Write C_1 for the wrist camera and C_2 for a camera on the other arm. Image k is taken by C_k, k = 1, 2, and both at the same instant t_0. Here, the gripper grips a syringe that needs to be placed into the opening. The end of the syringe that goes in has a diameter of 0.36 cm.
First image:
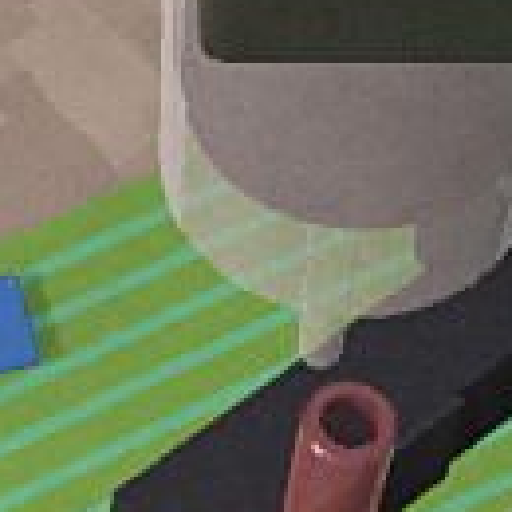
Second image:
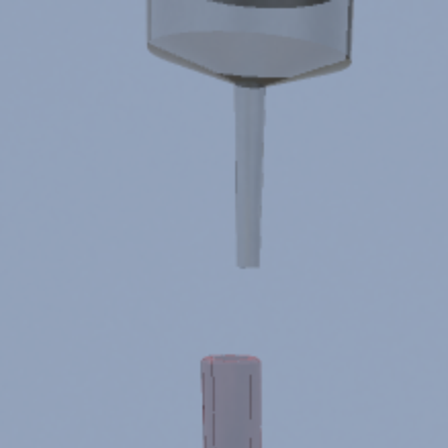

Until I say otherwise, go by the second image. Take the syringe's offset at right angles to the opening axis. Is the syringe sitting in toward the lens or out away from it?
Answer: out
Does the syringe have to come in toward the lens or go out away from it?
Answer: in
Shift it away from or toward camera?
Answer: Toward
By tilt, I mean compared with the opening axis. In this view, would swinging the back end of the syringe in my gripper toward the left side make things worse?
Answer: No
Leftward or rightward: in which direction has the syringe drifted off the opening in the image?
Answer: Rightward
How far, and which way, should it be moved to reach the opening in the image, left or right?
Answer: 2.3 mm left
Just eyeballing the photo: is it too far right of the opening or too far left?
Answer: It's too far right.
